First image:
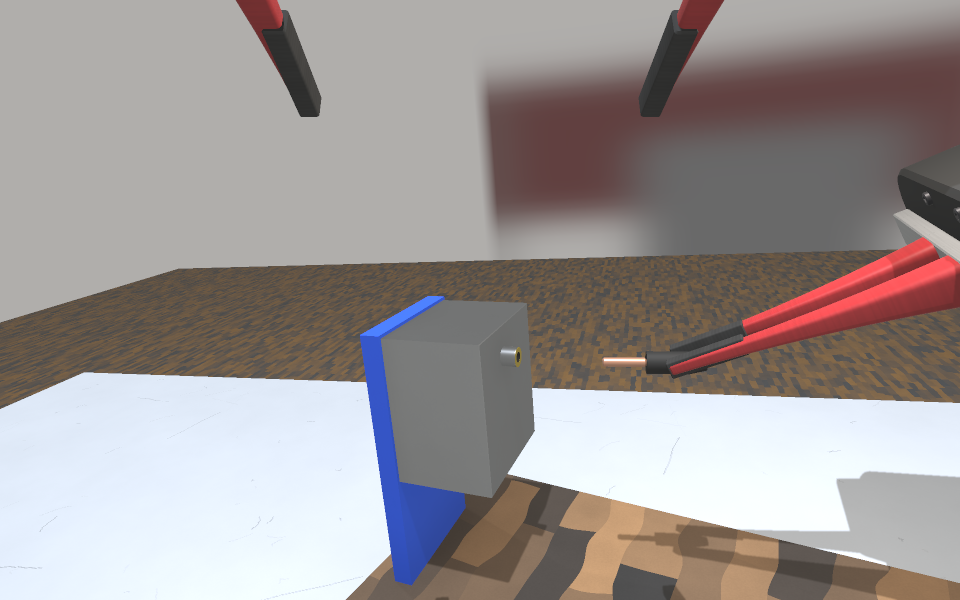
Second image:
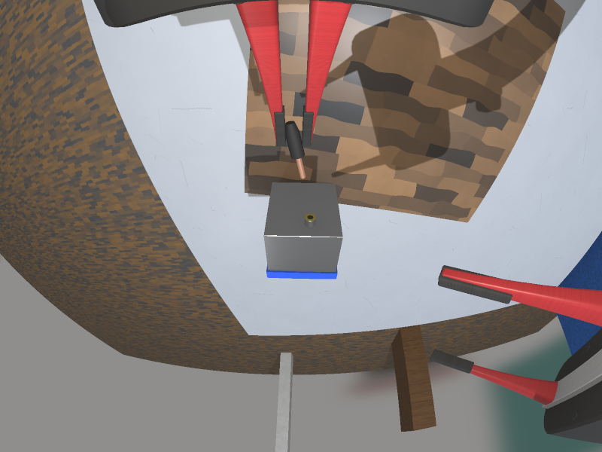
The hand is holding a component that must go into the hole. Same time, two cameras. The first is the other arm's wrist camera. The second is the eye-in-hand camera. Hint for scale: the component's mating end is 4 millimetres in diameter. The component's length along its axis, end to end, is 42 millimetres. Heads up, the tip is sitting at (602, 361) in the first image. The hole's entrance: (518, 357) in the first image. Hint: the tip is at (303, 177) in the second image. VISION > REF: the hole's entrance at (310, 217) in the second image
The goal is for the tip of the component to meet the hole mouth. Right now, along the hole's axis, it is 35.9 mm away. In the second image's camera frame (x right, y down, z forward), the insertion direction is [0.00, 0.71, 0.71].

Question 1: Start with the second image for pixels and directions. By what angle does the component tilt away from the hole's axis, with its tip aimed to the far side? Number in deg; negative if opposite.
-0.9
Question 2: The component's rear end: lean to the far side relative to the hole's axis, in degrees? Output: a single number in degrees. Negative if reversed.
0.9
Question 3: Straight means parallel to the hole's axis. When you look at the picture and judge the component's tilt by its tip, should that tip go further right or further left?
The tip should go further left.
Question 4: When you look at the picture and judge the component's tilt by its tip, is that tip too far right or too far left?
The tip is too far right.
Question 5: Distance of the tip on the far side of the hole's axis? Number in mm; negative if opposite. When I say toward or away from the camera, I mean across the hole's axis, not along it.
1.8
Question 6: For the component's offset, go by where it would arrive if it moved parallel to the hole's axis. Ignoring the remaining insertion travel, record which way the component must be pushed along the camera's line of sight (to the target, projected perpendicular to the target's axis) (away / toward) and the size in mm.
Toward, 1.8 mm
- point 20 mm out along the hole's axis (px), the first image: (562, 360)
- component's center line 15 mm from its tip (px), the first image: (638, 362)
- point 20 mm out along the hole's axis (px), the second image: (311, 197)
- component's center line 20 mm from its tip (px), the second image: (297, 153)
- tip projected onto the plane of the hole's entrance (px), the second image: (302, 215)
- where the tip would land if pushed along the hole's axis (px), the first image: (523, 356)
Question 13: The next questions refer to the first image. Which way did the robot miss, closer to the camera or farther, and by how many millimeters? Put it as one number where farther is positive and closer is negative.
+6.7 mm
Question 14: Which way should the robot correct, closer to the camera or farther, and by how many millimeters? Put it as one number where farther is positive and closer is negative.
-6.7 mm
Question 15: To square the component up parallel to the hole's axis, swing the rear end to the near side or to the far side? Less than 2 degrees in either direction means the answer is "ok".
near side
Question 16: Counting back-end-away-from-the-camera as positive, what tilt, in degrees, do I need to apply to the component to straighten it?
-12.1 degrees
